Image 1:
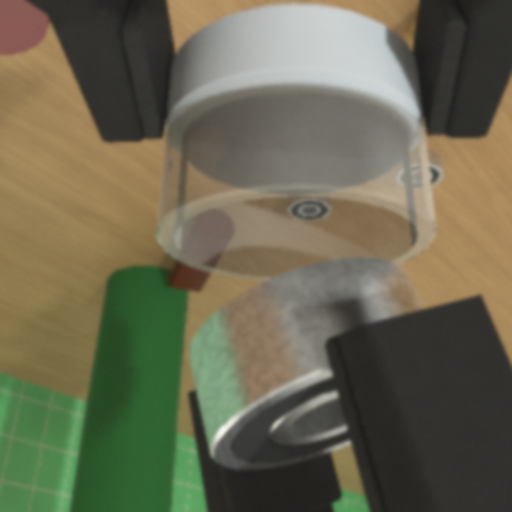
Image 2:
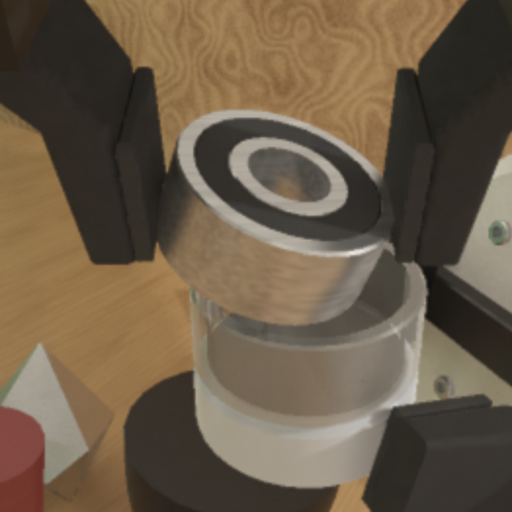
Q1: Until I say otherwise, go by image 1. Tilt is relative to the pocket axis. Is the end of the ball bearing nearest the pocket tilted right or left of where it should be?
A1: left
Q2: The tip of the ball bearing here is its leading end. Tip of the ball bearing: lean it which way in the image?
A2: Right
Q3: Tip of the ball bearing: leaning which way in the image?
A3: Left
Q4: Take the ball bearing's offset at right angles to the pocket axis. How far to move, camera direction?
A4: 7.3 mm toward the camera.
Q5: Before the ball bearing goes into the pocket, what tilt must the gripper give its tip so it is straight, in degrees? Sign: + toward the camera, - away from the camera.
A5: +11.5°
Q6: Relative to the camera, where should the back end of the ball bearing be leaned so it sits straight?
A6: Away from the camera
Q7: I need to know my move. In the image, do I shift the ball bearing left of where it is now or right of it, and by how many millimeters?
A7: Left of it, 0.6 mm
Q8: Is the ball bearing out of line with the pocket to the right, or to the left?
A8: right
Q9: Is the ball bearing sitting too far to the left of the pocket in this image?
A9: No
